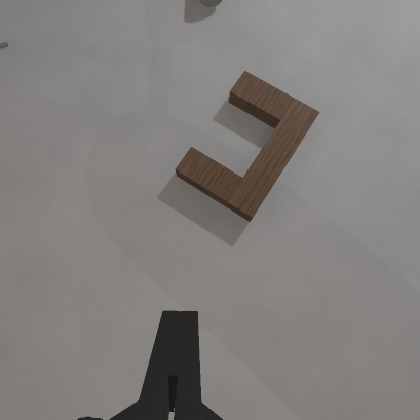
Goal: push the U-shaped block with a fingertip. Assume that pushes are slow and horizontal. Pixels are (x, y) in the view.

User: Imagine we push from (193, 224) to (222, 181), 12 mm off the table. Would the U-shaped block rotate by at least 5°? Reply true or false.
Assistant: false
